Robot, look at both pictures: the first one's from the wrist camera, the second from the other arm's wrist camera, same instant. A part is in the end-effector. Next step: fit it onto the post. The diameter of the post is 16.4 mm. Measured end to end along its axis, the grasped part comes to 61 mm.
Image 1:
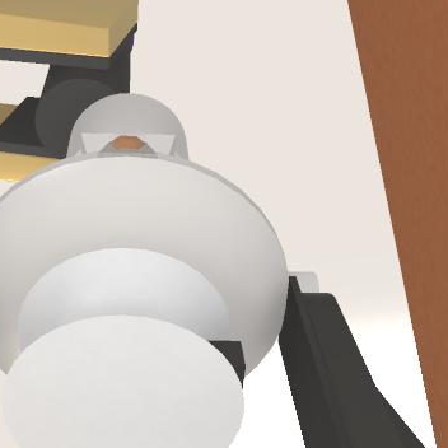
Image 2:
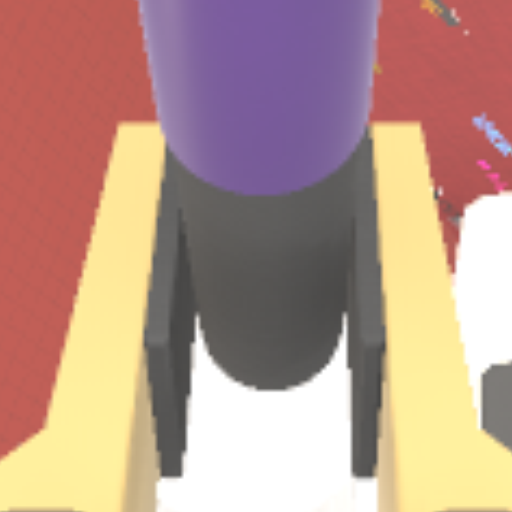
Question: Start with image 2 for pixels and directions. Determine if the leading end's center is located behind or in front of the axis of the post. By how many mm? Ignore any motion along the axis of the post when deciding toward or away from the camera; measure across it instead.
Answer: behind, 8 mm
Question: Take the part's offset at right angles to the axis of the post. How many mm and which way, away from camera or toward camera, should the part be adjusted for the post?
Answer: 8 mm toward the camera.
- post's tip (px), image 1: (82, 123)
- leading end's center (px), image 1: (127, 147)
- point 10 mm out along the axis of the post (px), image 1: (78, 148)
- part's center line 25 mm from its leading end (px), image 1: (126, 223)
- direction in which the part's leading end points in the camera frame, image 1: [0.03, -0.49, 0.87]
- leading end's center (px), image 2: (235, 248)
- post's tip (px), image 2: (272, 316)
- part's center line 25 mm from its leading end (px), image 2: (243, 328)
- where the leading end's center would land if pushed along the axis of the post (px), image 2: (235, 248)
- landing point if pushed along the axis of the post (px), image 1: (127, 146)
